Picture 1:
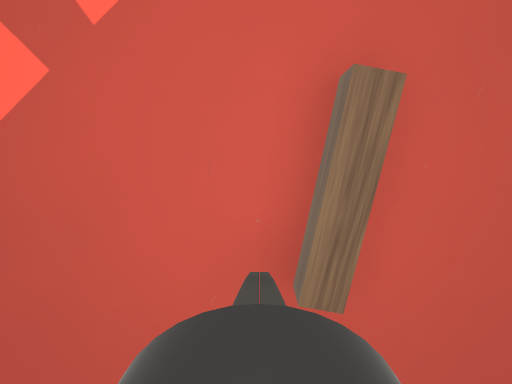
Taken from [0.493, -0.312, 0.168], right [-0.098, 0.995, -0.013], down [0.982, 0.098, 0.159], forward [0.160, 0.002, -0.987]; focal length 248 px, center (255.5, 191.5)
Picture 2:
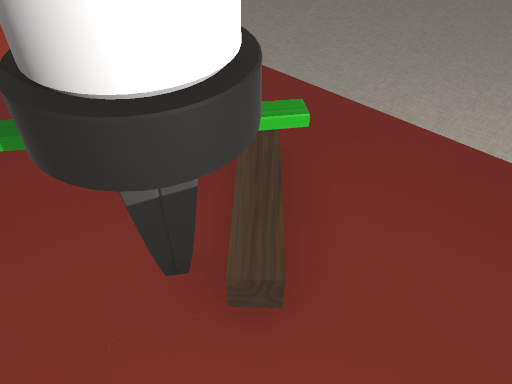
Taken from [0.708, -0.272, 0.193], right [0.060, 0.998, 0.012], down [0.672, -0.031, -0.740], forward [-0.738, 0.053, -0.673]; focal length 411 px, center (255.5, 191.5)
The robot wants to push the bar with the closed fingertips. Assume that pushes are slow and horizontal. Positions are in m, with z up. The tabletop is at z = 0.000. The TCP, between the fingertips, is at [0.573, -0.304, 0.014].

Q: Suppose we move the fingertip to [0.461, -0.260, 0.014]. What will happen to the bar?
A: It slides, and turns clockwise by about 10° (seen from above).

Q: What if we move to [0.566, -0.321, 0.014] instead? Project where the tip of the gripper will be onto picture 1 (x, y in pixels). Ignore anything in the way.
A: [234, 263]

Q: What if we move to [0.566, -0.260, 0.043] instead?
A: [339, 296]
